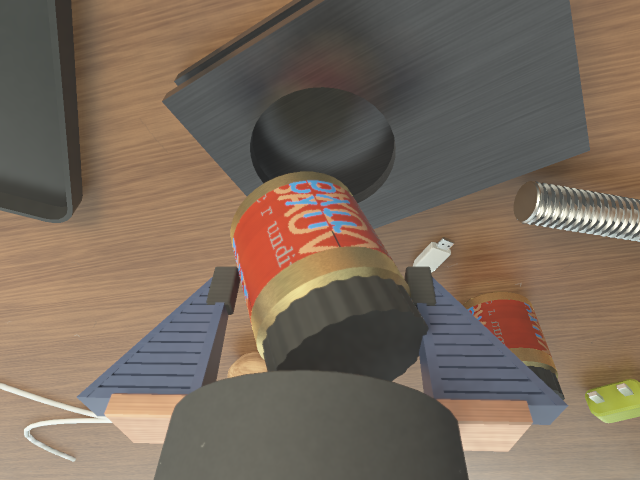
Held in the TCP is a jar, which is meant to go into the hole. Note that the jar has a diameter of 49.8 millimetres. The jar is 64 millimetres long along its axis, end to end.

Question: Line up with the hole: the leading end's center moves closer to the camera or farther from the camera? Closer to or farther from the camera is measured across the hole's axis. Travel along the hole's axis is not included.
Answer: Closer
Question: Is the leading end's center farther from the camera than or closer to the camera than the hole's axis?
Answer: Farther
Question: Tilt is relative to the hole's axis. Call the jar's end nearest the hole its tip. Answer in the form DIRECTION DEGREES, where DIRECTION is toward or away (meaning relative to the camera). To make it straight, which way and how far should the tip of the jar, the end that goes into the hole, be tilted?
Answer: toward 4.6
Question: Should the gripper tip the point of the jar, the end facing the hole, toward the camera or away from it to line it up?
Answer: Toward the camera
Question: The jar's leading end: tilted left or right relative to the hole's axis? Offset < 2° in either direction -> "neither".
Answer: Left
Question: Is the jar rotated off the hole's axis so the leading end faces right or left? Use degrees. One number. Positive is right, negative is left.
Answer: -19.5
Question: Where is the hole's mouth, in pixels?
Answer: (322, 156)
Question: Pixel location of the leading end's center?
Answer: (294, 223)
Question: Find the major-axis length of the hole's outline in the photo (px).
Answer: 146
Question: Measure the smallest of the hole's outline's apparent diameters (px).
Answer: 122
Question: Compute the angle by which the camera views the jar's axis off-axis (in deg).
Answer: 42.7
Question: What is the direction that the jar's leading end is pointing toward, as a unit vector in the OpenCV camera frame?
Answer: [-0.31, -0.65, 0.69]
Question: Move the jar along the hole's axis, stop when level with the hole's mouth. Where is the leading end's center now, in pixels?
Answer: (298, 181)
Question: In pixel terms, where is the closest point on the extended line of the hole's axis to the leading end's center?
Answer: (320, 198)
